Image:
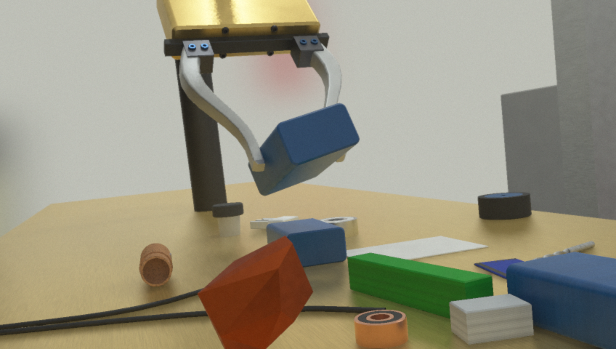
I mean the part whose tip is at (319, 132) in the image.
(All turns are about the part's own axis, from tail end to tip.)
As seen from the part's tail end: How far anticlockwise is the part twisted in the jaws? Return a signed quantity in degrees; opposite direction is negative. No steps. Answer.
-13
